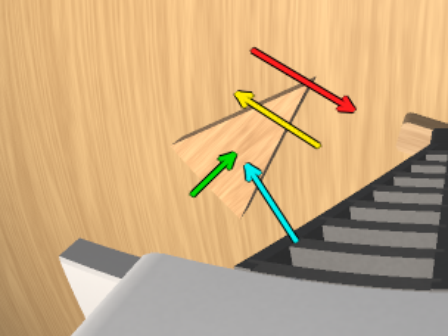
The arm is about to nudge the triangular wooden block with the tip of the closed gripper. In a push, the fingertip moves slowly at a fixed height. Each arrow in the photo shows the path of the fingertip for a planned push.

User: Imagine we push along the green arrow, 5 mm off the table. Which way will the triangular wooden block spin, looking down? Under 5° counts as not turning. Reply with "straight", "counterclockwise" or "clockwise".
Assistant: straight
